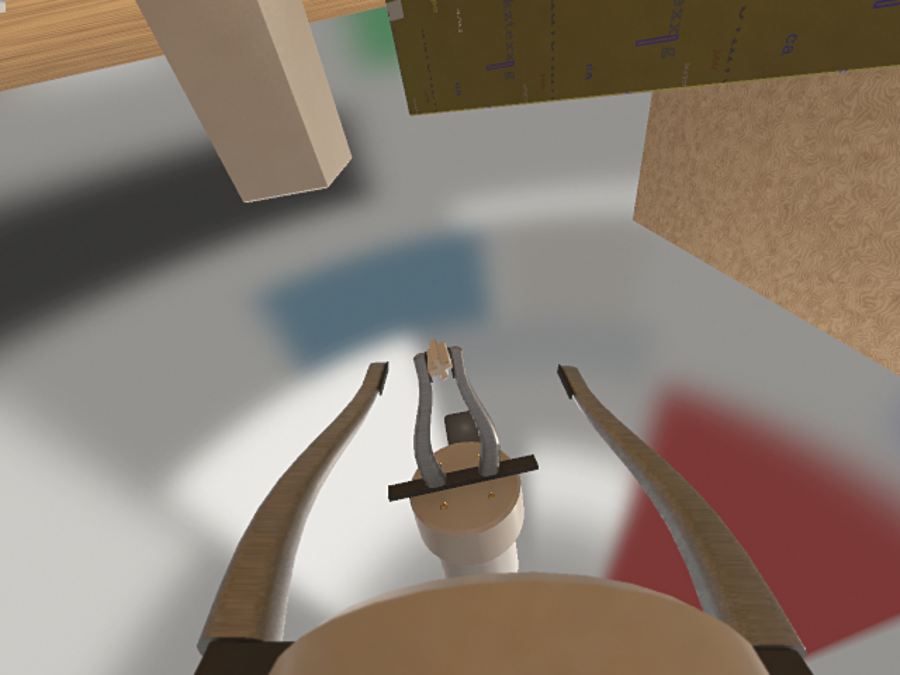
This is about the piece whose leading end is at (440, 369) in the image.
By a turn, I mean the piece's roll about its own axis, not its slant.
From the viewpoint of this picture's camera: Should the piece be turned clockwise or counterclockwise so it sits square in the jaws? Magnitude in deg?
clockwise, 18°
